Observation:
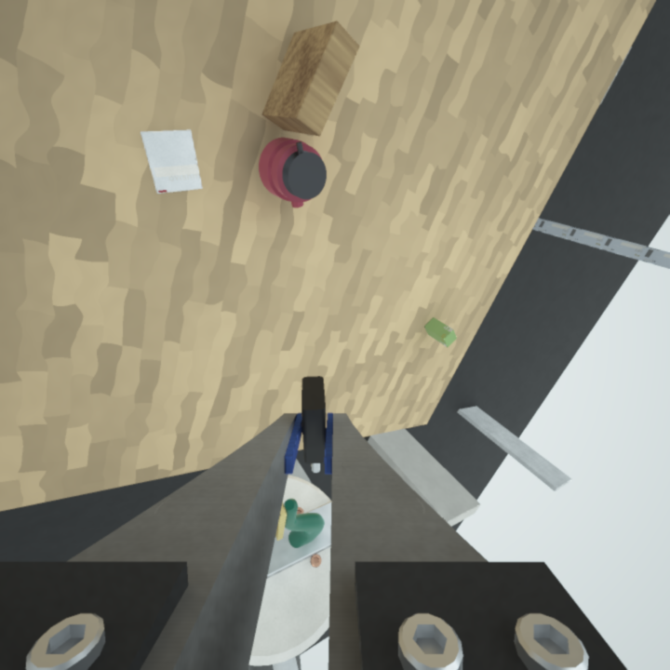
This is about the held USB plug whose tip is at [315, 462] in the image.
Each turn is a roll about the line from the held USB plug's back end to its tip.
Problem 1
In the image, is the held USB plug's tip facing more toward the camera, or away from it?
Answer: away

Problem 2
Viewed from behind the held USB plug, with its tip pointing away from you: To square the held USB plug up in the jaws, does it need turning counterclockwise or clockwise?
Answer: clockwise

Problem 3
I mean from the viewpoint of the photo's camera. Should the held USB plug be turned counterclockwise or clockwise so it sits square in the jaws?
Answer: clockwise
